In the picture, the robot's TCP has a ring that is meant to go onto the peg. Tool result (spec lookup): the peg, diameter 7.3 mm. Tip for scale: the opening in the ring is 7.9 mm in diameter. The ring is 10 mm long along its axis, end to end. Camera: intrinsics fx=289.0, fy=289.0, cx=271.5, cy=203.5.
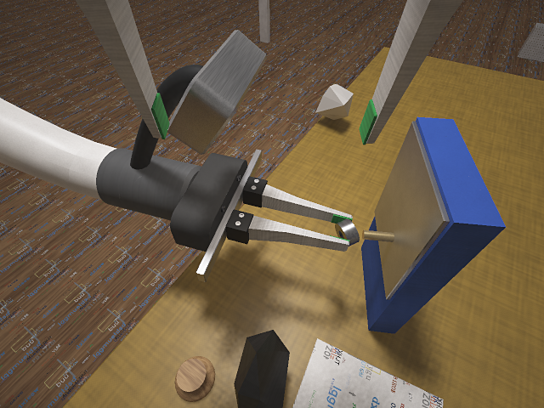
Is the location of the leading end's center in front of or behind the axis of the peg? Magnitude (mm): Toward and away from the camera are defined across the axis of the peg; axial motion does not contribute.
Hard to tell from this view: probably between 7 mm in front and 7 mm behind. I'd look again from closer, or from another side.
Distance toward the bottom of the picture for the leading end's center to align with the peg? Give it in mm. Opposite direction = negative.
3
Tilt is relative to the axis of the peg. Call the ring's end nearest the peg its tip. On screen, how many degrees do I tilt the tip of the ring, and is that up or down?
29°, down
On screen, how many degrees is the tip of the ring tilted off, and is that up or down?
29°, up
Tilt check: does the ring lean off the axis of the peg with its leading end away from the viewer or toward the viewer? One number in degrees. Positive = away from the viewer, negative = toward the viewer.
10
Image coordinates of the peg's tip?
[363, 234]
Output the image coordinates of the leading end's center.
[352, 230]
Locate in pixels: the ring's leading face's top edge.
[347, 218]
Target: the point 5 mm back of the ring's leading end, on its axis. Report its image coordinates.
[346, 232]
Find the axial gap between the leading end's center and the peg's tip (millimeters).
8 mm
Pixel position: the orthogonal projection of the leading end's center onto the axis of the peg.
[352, 233]
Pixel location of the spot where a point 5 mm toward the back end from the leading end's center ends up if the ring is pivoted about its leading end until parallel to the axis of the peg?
[346, 229]
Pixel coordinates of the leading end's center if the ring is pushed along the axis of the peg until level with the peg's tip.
[363, 231]
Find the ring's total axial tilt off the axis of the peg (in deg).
30 degrees
